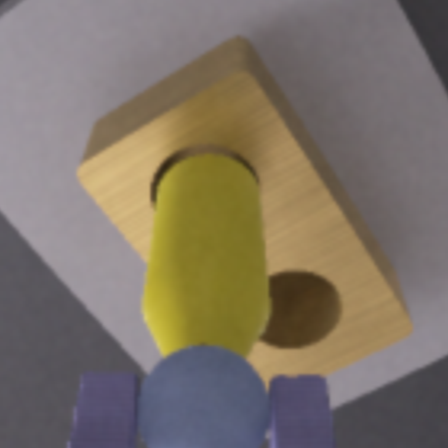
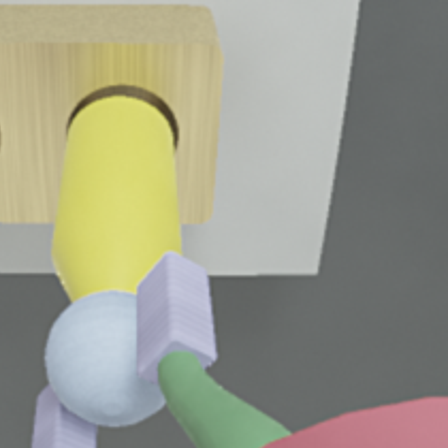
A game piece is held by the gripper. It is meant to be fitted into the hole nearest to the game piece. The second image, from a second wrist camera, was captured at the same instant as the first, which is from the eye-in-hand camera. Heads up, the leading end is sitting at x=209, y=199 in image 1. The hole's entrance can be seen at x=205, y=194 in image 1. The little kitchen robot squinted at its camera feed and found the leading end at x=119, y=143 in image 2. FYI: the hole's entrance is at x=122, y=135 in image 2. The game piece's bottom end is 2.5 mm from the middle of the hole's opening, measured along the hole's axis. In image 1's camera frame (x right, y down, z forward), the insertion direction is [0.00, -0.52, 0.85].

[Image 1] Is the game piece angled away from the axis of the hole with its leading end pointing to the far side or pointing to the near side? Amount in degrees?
0°
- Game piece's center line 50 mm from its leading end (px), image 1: x=205, y=330
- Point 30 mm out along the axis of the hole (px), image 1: x=203, y=263
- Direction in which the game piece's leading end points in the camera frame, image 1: [0.00, -0.52, 0.85]
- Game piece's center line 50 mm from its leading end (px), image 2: x=116, y=276
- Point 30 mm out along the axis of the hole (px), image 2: x=120, y=205
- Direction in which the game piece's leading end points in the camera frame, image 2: [0.00, -0.52, 0.85]
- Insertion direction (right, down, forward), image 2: [0.00, -0.53, 0.85]
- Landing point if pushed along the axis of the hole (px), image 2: x=120, y=138
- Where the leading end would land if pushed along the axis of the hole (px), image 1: x=209, y=194

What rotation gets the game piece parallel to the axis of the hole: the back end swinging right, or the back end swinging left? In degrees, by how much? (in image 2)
0°

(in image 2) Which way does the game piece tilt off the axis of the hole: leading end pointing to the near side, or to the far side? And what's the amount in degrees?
0°
